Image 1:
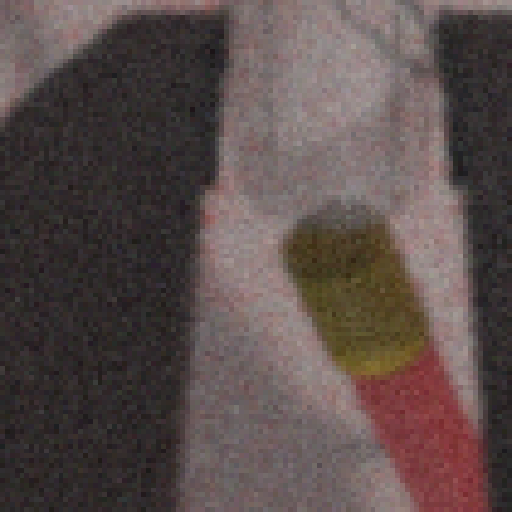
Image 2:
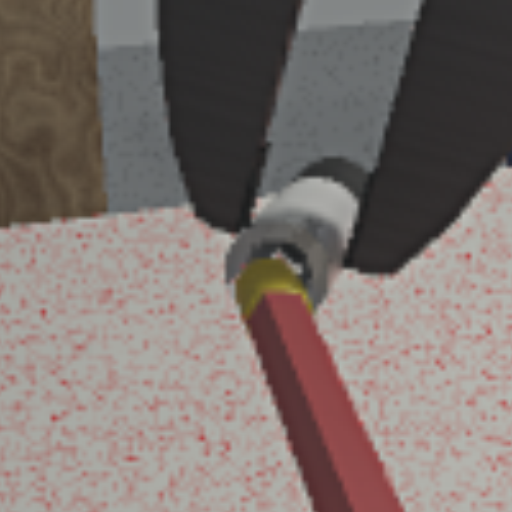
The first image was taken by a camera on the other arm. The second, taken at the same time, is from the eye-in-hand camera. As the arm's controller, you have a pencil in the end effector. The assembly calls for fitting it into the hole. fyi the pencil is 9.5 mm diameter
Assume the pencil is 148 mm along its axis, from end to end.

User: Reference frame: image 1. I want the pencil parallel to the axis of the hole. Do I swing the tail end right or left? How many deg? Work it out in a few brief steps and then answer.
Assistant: Leading end at [330, 233]
30 mm back along its center line: [429, 440]
If it were straight, that would be at [326, 449]
The difference has a component of 102.1 px right
At about 10.83 px/mm, that's 102.1 / 10.83 = 9.4 mm
Its tail end leans asin(9.4 / 30) = 18° that way, so its leading end points left
Answer: 18° left

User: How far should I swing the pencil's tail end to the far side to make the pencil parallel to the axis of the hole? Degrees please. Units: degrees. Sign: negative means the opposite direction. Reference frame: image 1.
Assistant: 0
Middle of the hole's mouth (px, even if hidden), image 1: [331, 163]
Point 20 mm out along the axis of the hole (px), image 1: [328, 327]
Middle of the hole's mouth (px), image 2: [277, 273]
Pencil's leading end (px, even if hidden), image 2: [266, 287]
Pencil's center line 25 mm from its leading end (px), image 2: [291, 347]
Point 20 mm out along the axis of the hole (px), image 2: [250, 306]
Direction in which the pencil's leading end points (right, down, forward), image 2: [-0.24, -0.23, 0.94]
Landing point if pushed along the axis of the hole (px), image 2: [277, 274]
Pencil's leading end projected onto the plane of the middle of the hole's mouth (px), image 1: [331, 162]
